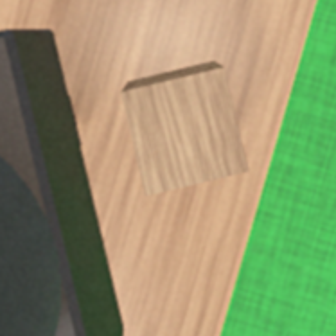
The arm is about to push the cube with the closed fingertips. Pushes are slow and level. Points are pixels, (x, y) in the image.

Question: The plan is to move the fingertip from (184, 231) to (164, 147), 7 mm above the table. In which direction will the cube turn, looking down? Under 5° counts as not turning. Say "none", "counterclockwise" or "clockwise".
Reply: clockwise
